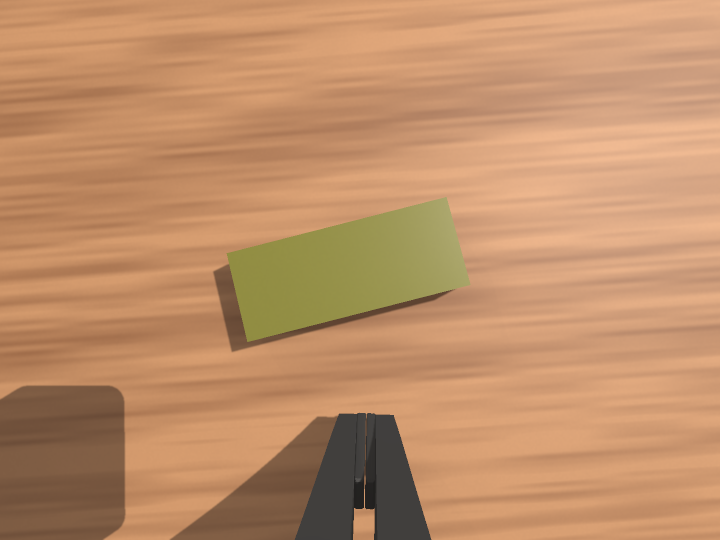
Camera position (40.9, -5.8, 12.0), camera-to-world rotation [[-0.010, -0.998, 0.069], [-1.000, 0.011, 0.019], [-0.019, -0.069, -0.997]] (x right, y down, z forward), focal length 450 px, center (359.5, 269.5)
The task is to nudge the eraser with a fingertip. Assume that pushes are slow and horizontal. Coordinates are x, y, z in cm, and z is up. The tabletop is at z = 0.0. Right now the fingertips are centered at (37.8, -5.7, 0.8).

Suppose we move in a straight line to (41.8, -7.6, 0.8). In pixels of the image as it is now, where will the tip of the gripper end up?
(440, 264)

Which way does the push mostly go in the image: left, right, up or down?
up

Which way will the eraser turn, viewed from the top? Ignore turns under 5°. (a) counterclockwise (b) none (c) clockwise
a

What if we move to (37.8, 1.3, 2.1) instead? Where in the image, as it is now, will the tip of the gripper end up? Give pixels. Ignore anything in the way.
(41, 443)
